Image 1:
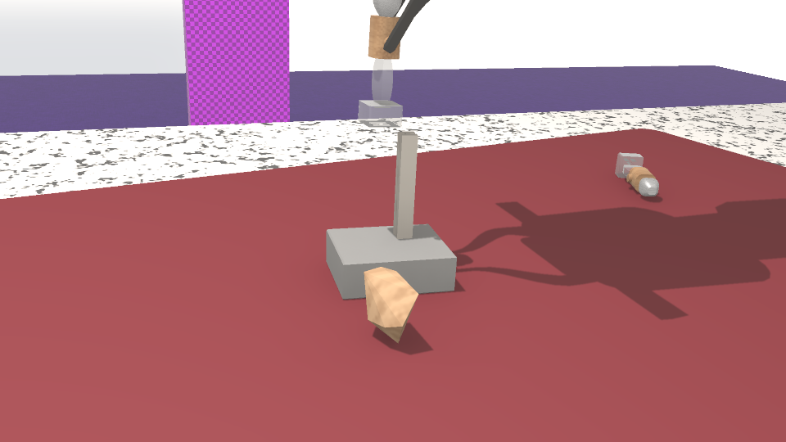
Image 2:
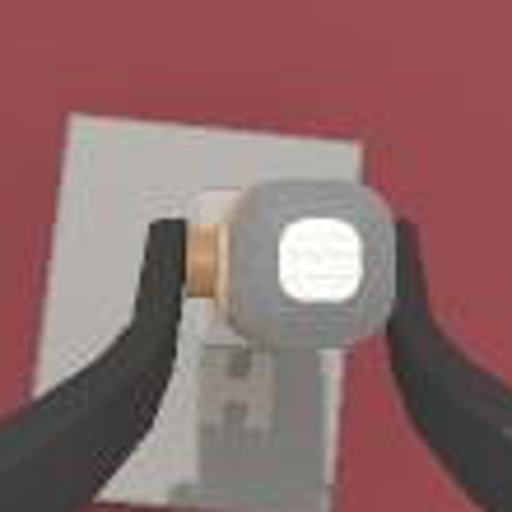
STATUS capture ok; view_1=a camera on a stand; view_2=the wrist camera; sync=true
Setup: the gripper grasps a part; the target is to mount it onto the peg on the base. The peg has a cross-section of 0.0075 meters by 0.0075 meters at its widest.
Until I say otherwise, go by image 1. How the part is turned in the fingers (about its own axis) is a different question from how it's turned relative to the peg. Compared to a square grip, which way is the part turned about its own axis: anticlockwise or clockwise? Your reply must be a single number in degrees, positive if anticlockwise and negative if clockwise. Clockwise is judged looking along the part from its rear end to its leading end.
-0.1
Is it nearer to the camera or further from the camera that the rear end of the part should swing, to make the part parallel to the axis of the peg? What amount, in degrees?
Nearer, 2.6°
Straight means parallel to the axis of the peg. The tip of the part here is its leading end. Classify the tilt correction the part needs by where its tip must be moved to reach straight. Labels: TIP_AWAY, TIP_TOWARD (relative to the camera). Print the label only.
TIP_AWAY
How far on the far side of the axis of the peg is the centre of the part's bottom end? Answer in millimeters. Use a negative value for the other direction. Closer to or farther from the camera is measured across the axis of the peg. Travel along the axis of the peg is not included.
-1.2
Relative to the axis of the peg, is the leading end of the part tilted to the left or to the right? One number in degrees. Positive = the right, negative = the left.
-1.3
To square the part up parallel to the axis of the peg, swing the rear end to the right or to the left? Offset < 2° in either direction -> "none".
none
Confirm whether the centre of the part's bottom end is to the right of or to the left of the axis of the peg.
Left
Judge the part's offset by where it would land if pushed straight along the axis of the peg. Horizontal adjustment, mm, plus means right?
13.1 mm
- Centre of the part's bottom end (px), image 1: (379, 123)
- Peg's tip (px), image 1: (407, 133)
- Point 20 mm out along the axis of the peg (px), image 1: (410, 89)
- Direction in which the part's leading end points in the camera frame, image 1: [-0.07, 0.95, 0.31]
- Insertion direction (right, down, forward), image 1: [-0.04, 0.94, 0.35]
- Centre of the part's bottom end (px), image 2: (271, 267)
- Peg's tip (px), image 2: (237, 390)
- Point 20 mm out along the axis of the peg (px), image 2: (236, 396)
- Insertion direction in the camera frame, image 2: [-0.02, 0.21, 0.98]
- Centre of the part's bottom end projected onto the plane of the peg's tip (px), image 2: (271, 269)
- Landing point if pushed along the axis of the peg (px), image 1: (379, 132)
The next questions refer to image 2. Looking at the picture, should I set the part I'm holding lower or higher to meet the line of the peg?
lower
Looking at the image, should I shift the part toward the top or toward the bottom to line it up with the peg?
Shift it toward the bottom of the image.
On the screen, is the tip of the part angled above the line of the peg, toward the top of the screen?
Yes
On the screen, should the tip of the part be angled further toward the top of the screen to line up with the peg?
No
